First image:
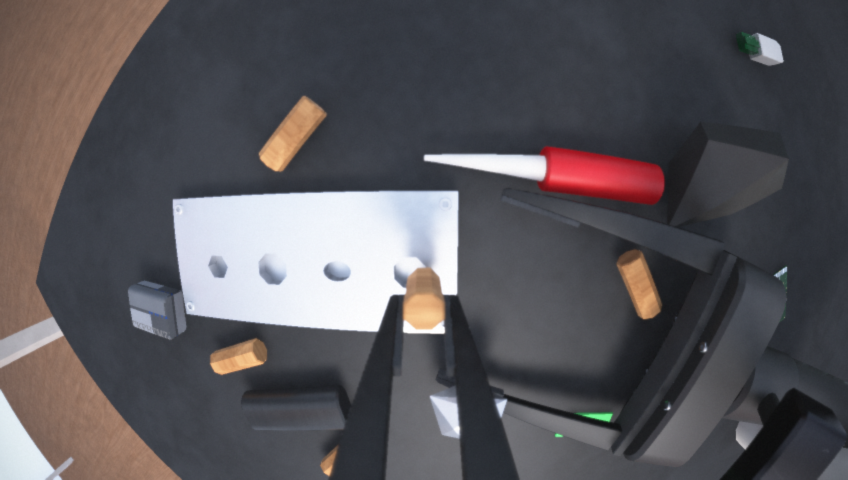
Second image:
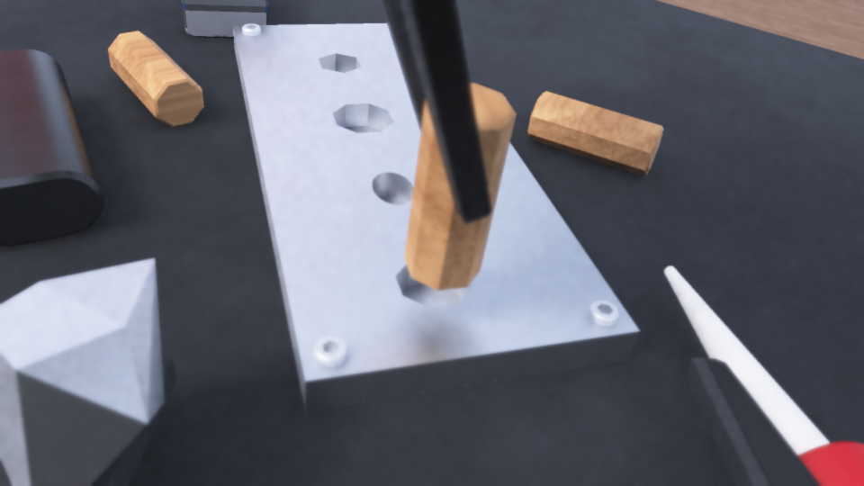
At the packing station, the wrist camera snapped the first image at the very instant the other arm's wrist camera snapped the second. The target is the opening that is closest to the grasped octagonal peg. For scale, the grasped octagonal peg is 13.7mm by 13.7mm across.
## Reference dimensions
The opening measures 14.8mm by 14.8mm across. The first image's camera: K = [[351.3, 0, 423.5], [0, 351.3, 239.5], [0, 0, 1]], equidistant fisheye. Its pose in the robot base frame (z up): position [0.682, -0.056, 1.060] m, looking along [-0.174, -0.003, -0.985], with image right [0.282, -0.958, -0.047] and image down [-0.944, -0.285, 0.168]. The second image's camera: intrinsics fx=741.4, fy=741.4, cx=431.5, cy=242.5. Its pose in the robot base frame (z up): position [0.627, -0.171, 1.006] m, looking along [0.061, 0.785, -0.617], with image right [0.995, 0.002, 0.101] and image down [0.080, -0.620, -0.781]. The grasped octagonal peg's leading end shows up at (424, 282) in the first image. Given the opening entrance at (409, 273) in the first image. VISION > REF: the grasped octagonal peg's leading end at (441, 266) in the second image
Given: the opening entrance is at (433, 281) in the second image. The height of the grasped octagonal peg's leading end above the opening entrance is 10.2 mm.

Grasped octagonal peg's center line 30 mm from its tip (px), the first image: (424, 306)
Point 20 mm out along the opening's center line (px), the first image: (405, 285)
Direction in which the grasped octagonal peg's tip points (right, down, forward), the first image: [0.00, -0.16, 0.99]
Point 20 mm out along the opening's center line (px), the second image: (443, 203)
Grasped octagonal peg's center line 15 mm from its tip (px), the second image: (452, 205)
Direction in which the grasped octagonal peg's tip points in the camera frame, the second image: [-0.12, 0.75, 0.65]
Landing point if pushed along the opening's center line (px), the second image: (436, 305)
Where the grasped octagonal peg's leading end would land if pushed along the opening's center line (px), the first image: (425, 276)
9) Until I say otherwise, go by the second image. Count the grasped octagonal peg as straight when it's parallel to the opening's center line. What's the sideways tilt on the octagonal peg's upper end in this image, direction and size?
Right, 2°
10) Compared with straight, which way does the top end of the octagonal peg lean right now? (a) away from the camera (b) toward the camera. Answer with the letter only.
b
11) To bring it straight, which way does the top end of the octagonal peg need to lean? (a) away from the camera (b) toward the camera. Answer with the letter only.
a
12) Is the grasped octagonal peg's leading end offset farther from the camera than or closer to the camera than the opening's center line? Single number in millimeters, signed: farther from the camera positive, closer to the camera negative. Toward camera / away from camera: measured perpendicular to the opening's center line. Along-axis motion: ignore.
-7.1
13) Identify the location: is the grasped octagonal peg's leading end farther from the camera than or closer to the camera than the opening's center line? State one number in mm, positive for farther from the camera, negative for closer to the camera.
-7.1
